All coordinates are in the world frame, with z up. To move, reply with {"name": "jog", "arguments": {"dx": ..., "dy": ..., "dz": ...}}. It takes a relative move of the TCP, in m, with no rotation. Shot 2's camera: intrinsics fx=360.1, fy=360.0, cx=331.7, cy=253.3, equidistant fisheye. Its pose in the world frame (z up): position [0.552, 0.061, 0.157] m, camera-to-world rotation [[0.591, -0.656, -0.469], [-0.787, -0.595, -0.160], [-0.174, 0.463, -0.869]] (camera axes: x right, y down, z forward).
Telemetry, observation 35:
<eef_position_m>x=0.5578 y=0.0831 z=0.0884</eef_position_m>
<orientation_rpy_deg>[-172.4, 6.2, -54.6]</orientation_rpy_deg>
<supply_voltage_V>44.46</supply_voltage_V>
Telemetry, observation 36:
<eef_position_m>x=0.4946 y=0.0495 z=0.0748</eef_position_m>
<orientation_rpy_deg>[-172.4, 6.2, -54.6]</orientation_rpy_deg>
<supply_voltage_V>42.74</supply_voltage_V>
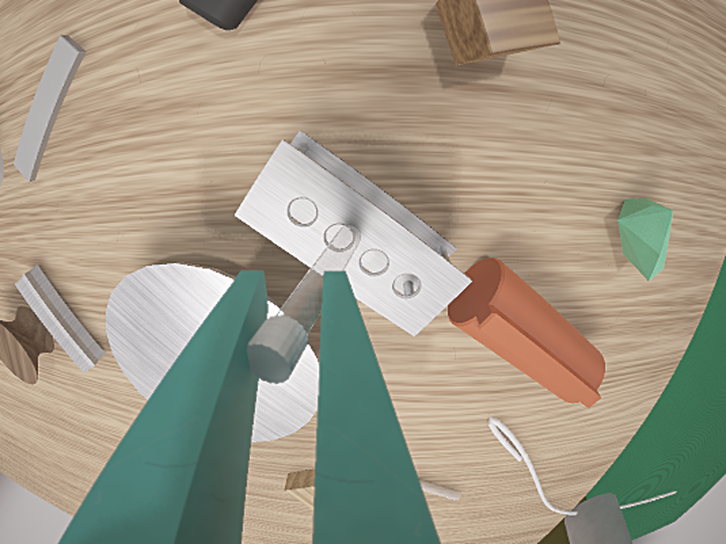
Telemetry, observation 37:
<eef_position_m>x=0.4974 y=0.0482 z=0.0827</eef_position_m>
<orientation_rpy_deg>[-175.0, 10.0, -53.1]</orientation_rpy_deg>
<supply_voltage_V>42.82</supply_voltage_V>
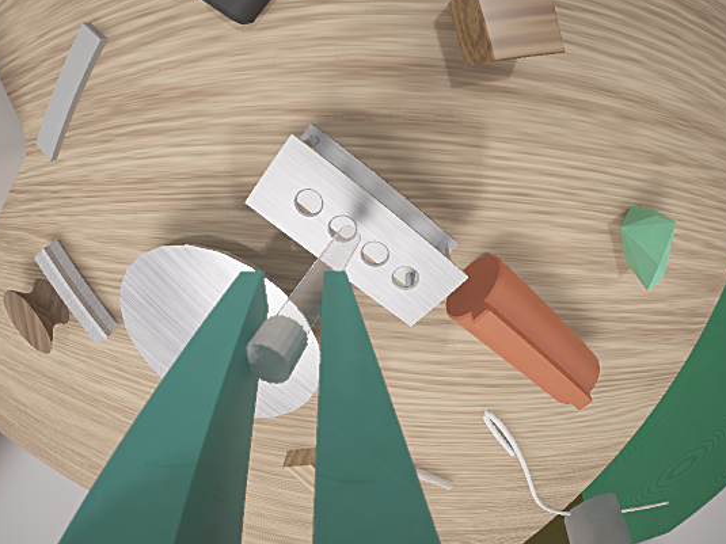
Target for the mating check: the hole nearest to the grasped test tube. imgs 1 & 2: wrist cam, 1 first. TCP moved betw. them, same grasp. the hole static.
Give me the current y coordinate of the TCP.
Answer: 0.0482
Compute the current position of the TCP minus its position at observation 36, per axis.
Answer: x=0.0028 y=-0.0013 z=0.0079
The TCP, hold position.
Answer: {"name": "jog", "arguments": {"dx": 0.0000, "dy": 0.0000, "dz": 0.0000}}
